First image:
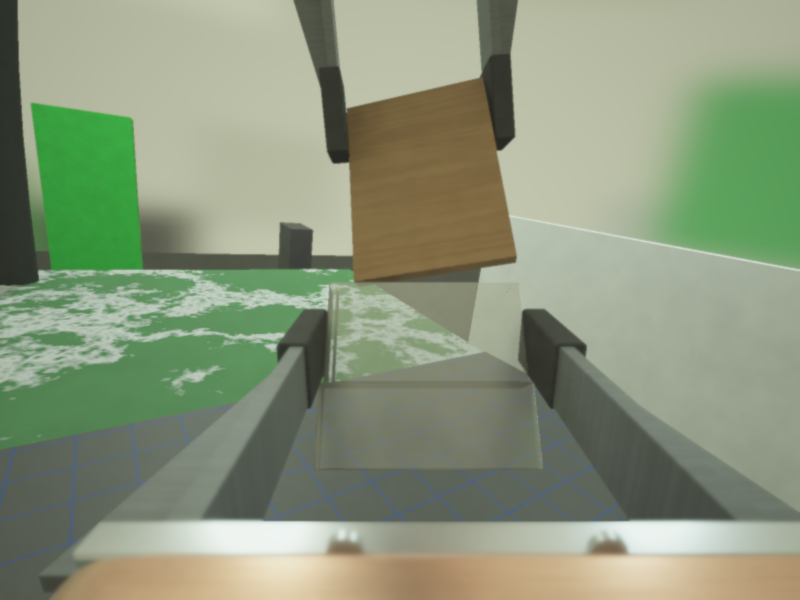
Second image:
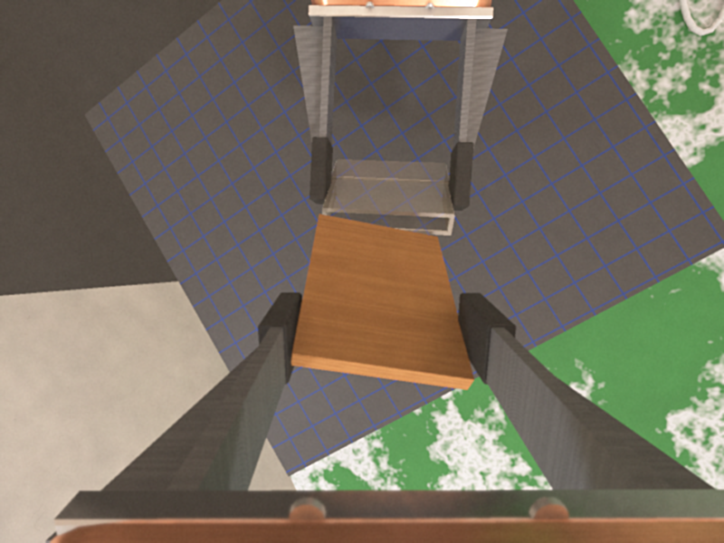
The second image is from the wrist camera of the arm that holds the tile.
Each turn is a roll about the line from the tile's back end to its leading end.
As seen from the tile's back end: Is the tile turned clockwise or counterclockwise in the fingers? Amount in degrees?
clockwise, 12°
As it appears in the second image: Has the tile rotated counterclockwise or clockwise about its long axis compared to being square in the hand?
clockwise
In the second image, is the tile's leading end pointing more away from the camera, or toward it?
away
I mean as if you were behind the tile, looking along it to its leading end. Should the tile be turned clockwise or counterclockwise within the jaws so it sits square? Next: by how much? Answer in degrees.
counterclockwise, 12°
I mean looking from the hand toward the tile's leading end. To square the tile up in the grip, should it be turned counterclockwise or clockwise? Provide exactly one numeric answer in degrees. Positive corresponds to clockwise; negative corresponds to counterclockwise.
-12
